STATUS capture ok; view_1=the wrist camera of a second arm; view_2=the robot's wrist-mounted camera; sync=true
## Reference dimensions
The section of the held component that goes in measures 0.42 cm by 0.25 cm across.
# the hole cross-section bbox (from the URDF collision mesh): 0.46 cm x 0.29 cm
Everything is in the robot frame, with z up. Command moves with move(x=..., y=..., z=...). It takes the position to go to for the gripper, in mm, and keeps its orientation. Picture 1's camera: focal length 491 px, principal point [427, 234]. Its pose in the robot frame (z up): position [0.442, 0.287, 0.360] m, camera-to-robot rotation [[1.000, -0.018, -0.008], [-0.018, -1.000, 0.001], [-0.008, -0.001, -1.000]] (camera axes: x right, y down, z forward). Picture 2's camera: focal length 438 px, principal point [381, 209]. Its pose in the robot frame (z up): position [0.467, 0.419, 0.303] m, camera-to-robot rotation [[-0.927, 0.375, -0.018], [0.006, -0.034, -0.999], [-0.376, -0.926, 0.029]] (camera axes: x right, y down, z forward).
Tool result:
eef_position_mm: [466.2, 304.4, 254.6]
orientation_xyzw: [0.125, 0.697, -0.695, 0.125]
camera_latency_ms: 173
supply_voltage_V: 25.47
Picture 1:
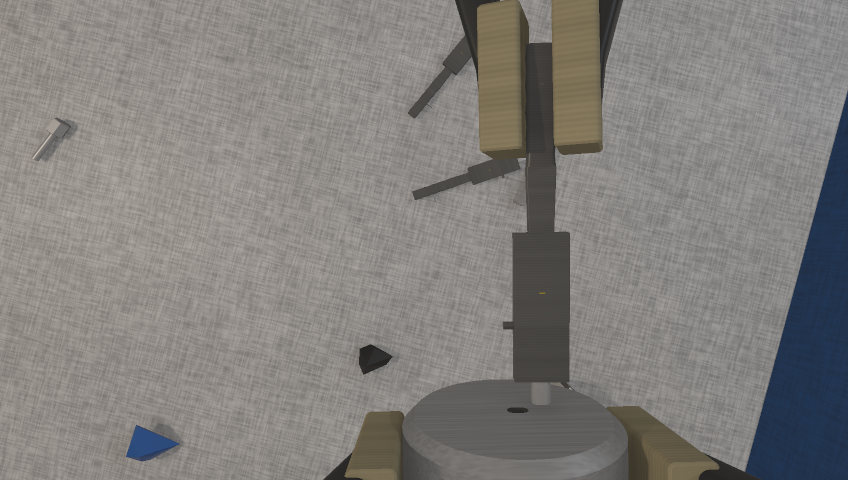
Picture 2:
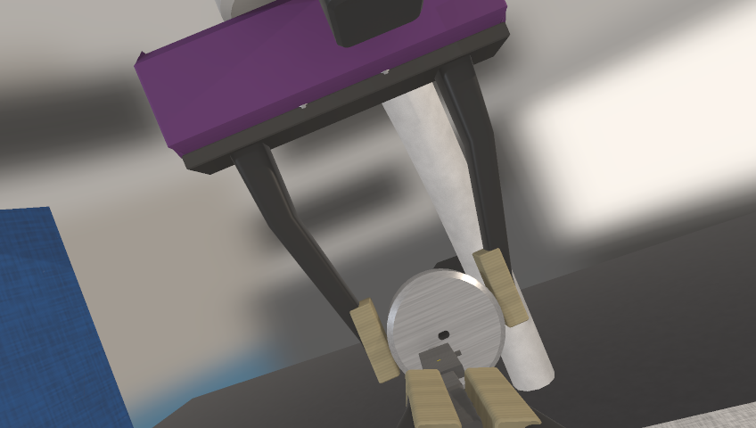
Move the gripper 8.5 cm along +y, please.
move(x=466.2, y=389.4, z=254.6)
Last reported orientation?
[0.125, 0.697, -0.695, 0.125]
